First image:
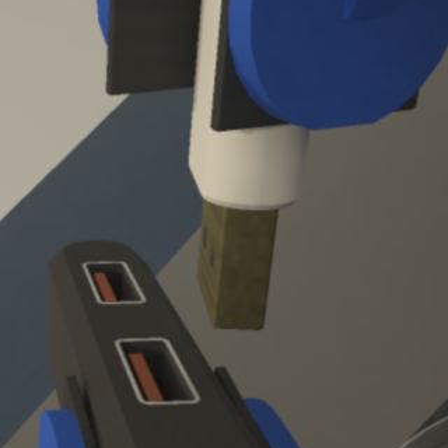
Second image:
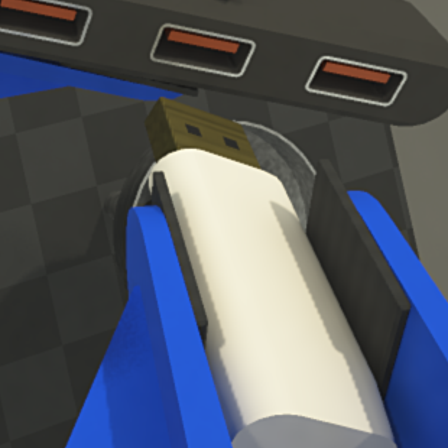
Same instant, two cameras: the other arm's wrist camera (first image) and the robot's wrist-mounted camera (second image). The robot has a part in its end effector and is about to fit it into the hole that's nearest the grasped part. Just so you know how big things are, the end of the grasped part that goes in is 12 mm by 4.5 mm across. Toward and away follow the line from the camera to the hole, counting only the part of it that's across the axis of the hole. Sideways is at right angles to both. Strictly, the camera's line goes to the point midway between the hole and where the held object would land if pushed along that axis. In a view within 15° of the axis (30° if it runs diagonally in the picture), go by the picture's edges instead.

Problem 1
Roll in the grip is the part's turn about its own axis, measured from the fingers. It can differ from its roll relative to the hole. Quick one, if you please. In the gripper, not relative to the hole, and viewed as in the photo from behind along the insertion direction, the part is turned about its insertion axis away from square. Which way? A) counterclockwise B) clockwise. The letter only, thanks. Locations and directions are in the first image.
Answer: B
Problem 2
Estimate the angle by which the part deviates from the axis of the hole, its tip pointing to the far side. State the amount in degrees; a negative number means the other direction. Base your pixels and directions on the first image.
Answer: 0
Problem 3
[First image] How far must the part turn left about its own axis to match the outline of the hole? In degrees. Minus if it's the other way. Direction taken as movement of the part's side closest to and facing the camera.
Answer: -9
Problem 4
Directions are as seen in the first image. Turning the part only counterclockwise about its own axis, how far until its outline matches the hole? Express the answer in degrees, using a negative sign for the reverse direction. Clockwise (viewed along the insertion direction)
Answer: +9
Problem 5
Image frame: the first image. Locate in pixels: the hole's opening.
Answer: [154, 369]
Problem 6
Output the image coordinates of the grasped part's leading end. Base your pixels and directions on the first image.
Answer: [227, 302]
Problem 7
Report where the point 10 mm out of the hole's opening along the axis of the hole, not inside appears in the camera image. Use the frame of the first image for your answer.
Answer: [160, 278]
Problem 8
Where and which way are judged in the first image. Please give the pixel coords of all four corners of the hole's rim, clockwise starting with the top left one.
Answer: [117, 341], [164, 340], [197, 401], [143, 402]
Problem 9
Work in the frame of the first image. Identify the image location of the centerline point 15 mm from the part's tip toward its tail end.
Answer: [243, 151]
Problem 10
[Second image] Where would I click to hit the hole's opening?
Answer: [202, 50]
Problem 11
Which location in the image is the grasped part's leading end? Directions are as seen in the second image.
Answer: [192, 122]
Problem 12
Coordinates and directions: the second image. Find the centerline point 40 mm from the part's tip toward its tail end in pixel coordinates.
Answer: [295, 398]
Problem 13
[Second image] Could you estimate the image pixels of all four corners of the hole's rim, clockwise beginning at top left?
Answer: [164, 25], [253, 43], [239, 74], [151, 57]
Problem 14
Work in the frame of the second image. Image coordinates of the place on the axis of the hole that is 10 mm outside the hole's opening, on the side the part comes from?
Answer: [221, 94]
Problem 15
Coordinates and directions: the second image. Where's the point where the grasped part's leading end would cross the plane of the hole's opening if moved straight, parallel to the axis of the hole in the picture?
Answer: [180, 88]
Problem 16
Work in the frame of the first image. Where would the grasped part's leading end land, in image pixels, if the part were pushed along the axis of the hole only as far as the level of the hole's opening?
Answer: [220, 371]
